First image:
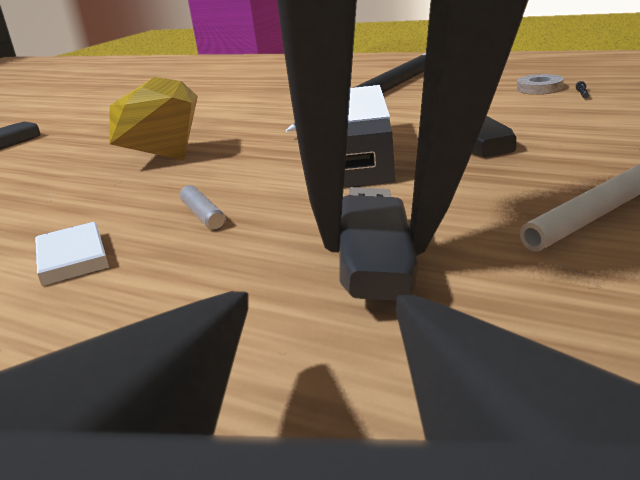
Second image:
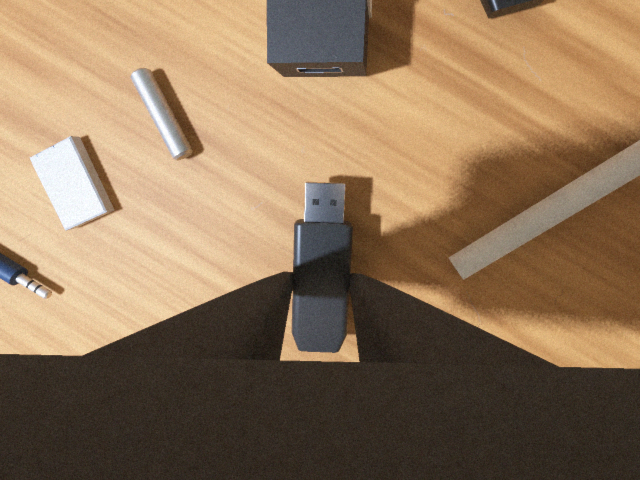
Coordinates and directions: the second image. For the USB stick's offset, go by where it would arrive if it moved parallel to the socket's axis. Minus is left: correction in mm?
-2.5 mm
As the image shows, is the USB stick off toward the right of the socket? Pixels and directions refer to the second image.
Yes
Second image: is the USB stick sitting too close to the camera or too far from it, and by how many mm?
too close to the camera, 0.7 mm
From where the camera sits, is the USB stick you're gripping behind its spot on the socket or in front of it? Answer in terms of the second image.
In front
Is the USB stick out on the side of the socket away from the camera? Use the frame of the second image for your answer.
No
